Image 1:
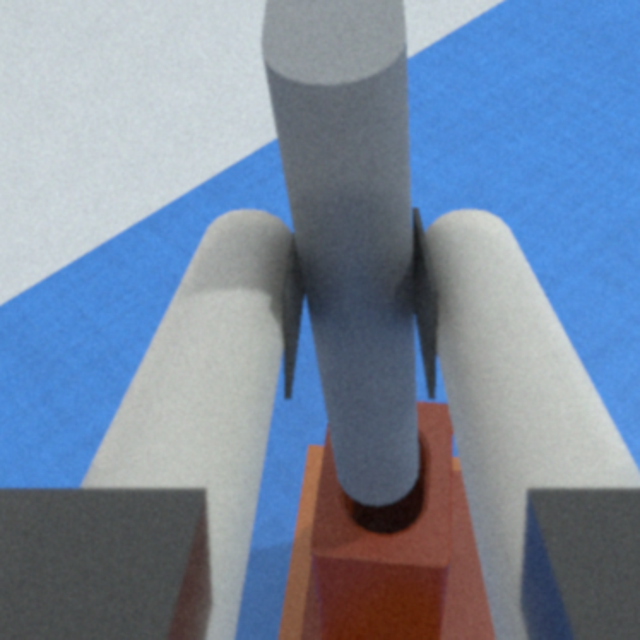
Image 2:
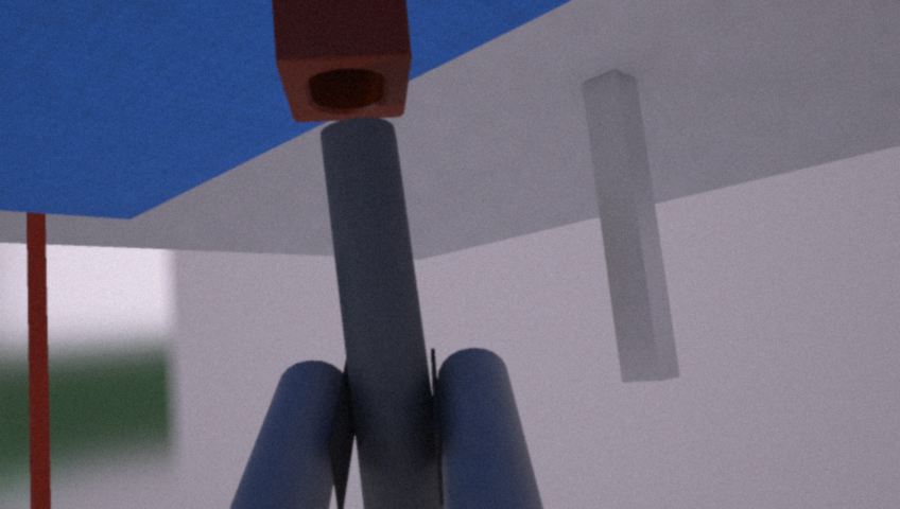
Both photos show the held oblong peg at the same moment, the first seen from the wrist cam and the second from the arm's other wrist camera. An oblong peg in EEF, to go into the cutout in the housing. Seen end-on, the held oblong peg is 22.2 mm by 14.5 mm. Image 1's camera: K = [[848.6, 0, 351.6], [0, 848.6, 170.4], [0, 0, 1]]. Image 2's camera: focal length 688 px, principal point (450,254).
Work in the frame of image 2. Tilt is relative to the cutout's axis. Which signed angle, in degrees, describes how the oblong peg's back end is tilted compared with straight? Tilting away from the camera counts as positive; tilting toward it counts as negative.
-3°

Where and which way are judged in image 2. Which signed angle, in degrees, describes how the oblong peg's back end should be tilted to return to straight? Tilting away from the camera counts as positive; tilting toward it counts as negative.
+3°

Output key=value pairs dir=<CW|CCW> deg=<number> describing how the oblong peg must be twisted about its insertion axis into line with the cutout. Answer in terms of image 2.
dir=CW deg=6

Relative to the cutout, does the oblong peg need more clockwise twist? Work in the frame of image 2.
Yes.

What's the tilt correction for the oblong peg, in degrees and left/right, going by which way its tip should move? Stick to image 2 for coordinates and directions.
2° right

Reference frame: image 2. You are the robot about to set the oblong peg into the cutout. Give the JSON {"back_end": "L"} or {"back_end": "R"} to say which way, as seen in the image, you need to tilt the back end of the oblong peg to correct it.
{"back_end": "L"}

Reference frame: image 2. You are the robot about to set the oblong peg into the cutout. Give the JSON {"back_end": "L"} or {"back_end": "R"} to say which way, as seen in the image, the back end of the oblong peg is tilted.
{"back_end": "R"}

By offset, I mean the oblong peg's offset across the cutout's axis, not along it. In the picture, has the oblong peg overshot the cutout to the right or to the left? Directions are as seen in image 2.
It has overshot to the right.

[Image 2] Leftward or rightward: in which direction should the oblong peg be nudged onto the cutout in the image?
Leftward

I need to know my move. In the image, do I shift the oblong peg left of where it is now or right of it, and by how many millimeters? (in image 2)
Left of it, 1.7 mm
